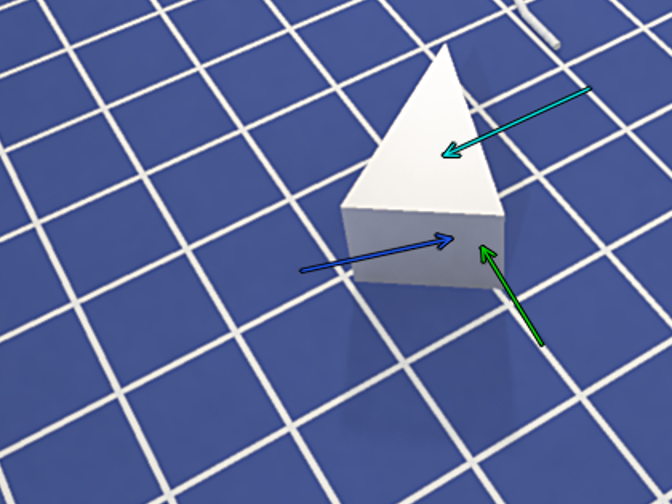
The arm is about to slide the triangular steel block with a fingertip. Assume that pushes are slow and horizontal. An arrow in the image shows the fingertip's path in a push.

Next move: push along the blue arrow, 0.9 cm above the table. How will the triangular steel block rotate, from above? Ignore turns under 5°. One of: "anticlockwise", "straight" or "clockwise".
anticlockwise
